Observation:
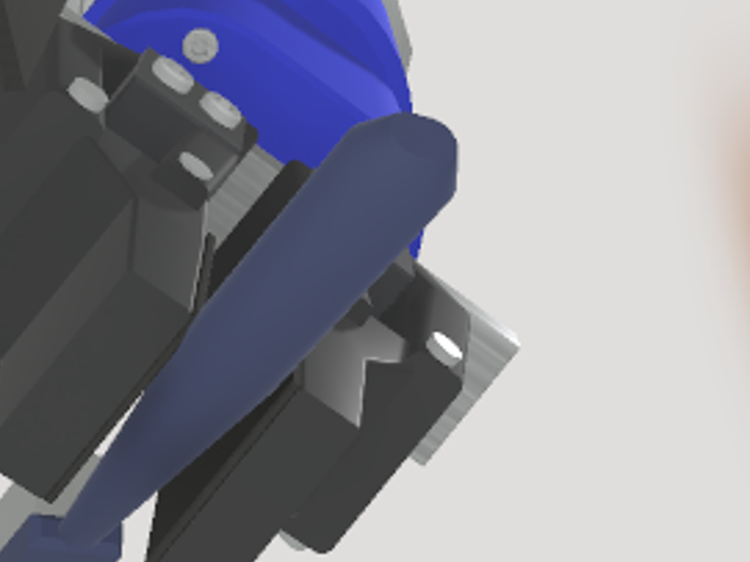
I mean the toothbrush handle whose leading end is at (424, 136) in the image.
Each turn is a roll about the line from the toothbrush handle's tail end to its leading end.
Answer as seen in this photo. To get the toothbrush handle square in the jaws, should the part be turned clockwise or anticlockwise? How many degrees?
Clockwise, 24 deg
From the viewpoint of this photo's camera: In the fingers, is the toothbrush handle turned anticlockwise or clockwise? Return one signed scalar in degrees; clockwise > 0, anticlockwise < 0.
-24
